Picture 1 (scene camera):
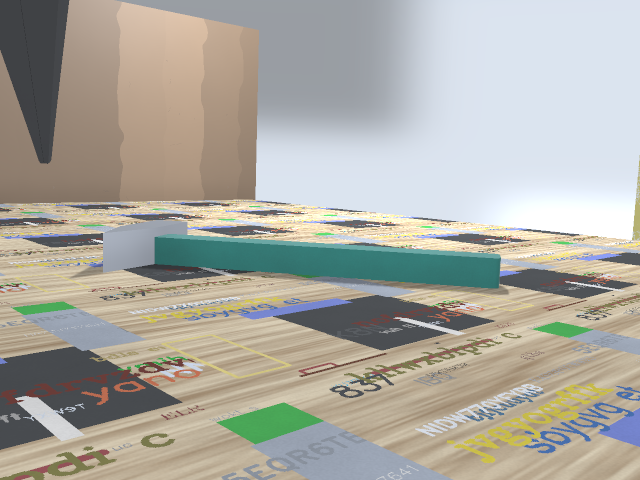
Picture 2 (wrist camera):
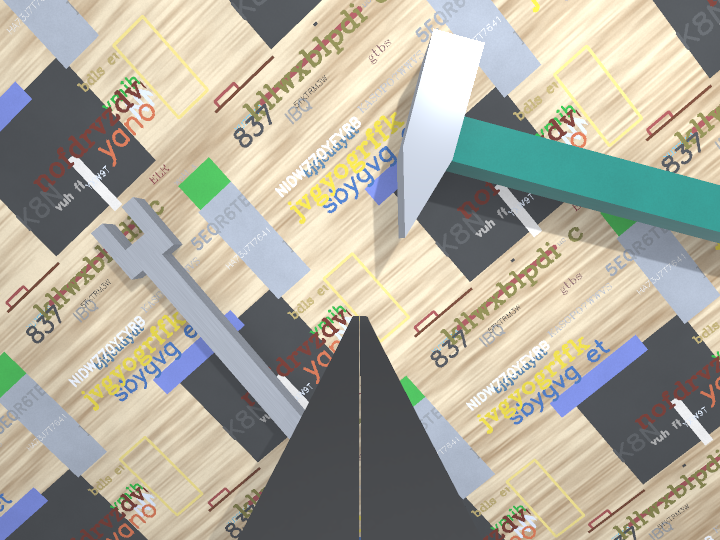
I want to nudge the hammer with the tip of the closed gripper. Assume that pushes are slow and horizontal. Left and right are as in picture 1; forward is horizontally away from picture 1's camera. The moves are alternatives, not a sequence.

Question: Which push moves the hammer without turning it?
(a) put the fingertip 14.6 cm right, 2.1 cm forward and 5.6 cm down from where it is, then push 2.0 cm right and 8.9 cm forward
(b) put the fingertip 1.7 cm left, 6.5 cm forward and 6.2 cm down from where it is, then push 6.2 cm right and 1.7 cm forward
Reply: (b)

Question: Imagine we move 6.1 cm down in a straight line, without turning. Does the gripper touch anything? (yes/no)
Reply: no

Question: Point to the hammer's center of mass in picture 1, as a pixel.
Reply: [169, 244]

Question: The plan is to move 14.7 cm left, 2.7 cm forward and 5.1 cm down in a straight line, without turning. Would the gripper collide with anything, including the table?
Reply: No

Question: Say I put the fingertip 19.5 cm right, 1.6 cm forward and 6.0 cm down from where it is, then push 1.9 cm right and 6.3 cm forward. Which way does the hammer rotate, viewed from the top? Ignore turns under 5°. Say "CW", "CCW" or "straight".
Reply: CCW

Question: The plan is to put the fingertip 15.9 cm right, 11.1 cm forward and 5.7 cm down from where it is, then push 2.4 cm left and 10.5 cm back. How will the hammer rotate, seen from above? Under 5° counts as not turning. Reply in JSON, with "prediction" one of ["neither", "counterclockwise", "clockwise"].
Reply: {"prediction": "clockwise"}

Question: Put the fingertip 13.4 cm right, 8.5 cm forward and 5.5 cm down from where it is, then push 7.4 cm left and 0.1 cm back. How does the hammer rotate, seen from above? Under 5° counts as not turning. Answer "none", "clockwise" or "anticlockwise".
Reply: clockwise

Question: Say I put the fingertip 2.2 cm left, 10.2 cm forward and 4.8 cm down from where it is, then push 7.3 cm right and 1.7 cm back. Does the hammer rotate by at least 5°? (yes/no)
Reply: no

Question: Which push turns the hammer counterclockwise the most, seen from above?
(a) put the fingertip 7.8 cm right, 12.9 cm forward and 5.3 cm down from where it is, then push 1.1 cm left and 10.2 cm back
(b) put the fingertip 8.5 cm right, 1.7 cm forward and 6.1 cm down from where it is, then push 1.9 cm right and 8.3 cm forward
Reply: (b)
